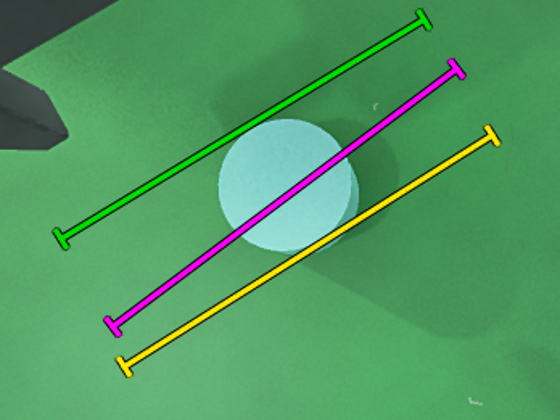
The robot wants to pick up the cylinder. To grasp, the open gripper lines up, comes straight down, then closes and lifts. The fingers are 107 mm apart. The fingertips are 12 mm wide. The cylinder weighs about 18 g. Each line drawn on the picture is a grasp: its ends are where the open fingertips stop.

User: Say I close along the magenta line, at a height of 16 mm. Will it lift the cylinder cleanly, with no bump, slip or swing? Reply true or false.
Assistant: true
